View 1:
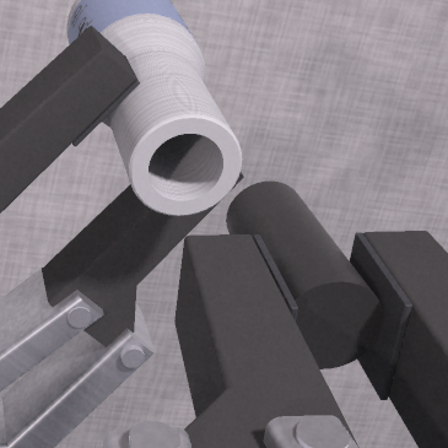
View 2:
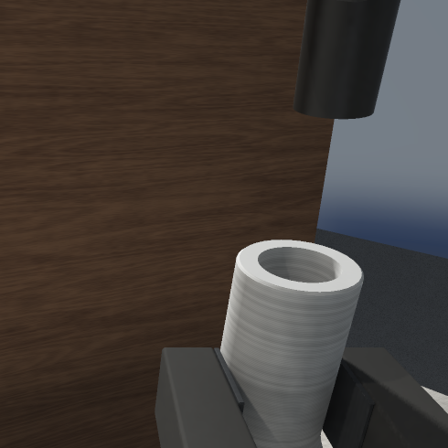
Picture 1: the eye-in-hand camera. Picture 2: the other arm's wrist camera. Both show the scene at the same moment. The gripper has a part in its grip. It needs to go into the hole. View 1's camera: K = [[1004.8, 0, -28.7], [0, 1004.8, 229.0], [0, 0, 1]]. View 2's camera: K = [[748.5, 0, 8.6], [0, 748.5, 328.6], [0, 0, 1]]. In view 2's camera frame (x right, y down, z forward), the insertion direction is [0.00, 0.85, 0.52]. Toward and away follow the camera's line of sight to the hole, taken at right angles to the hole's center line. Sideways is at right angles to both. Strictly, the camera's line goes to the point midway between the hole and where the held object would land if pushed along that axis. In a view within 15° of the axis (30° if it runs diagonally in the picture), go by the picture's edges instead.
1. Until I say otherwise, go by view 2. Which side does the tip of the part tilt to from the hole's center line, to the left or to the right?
Right
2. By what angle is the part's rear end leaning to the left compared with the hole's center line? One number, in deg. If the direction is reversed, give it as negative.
2
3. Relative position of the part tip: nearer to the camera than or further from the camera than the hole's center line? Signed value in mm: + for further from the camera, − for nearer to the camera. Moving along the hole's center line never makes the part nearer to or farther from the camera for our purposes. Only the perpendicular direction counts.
7.2
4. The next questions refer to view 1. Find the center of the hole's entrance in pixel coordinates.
(185, 167)
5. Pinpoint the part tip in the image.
(264, 215)
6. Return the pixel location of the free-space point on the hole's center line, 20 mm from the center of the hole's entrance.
(214, 229)
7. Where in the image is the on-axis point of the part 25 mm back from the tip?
(321, 310)
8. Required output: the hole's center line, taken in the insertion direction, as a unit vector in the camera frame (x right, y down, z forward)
[-0.02, -0.50, 0.86]
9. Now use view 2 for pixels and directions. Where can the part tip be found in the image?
(332, 109)
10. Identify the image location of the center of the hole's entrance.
(299, 264)
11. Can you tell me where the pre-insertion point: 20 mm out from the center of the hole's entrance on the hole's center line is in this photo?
(328, 134)
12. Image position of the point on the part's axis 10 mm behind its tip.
(346, 36)
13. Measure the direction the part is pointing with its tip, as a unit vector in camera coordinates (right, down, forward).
[0.03, 0.86, 0.50]
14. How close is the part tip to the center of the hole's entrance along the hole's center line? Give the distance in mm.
21.7 mm
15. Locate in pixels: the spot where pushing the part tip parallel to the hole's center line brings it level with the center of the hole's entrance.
(302, 245)
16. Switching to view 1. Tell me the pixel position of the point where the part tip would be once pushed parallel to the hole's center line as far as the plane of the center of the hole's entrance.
(227, 149)
